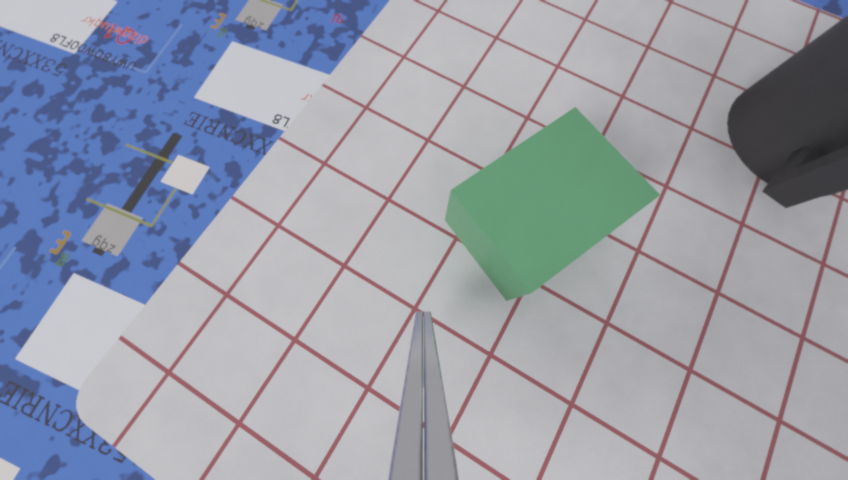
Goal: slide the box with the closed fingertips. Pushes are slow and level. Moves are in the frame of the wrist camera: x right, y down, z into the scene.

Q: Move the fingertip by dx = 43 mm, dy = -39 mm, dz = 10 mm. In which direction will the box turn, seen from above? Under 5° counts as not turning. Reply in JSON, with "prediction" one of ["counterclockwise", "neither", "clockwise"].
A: {"prediction": "neither"}

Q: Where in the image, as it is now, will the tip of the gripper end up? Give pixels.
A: [521, 227]
